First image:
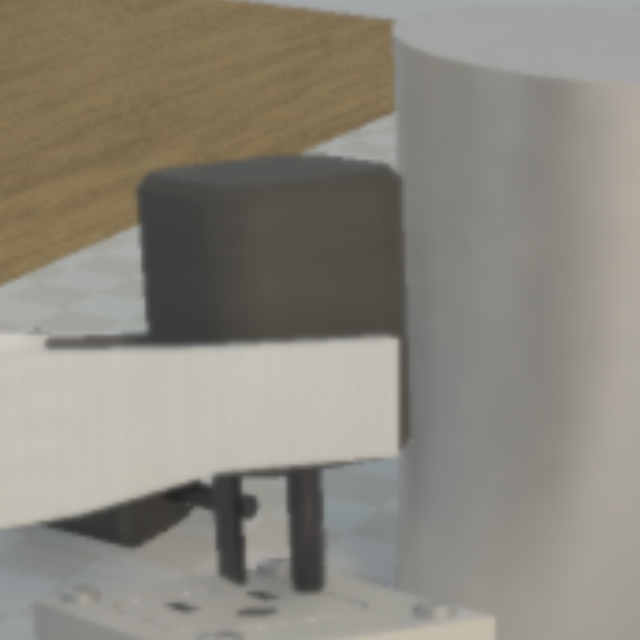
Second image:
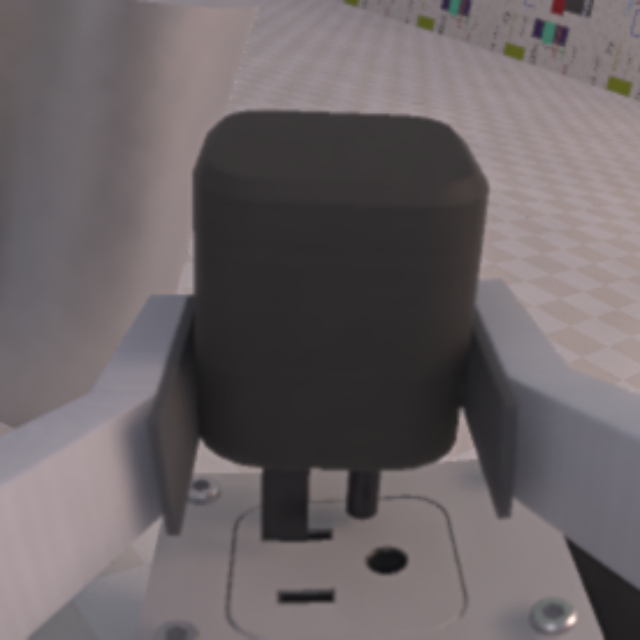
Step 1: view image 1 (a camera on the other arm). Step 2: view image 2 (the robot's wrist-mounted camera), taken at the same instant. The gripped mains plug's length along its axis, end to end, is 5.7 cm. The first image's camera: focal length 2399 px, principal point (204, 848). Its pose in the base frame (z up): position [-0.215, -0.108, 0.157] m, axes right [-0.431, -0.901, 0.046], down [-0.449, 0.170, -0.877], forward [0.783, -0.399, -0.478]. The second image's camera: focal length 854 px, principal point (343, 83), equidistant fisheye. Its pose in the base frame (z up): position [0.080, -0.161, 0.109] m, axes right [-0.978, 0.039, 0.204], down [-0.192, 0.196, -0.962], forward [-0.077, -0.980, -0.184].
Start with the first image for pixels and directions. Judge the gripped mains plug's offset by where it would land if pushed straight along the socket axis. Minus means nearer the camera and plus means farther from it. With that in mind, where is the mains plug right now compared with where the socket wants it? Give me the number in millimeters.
+6.8 mm
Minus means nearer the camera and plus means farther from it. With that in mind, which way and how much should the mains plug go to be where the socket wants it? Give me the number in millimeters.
-6.8 mm
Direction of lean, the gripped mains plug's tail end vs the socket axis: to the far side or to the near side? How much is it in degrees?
Near side, 6 deg
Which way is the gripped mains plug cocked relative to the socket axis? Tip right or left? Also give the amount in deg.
0 deg
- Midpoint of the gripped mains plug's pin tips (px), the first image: (289, 581)
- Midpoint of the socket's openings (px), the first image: (238, 606)
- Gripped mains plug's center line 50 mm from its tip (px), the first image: (269, 219)
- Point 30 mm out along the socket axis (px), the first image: (225, 387)
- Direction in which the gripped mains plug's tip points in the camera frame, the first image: [0.07, 0.93, 0.37]
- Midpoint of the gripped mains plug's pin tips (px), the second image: (320, 511)
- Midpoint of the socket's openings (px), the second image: (343, 563)
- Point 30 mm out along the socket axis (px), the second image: (333, 383)
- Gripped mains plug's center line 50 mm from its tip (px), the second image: (337, 195)
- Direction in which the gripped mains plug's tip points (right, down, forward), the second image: [-0.05, 0.97, 0.24]
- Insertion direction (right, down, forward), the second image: [0.04, 0.98, 0.20]
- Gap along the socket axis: 1.9 mm
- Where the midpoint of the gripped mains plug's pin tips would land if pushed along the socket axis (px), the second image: (321, 520)
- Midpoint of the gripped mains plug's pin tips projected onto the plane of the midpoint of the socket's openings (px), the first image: (289, 594)
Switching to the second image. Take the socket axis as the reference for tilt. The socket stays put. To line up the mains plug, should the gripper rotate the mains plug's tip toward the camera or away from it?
Rotate the tip 3° toward the camera.
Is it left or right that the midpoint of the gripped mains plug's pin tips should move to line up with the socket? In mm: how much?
Right, 2.8 mm
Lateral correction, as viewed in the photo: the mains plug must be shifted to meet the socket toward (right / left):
Right
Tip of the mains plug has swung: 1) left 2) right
1
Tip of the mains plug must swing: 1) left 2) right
2
